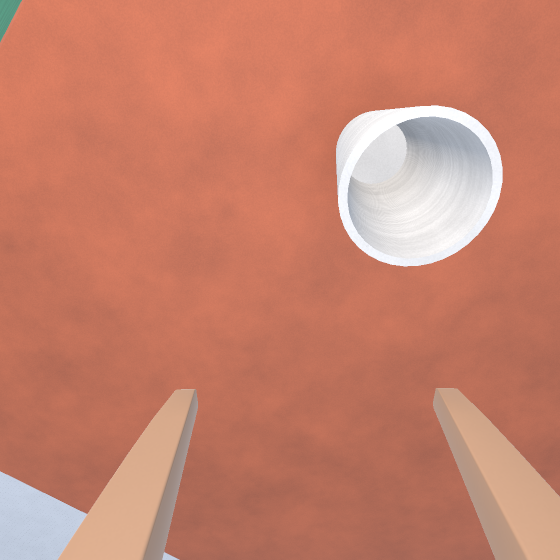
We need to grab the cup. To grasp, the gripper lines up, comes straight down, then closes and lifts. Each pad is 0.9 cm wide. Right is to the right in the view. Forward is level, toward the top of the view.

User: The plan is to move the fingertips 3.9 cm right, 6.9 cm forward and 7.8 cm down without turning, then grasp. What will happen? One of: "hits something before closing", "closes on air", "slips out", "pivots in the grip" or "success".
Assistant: success

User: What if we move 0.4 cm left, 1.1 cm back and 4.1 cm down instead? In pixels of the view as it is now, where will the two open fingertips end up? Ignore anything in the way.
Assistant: [207, 352] and [392, 350]

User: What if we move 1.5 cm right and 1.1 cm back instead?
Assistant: [242, 421] and [471, 420]
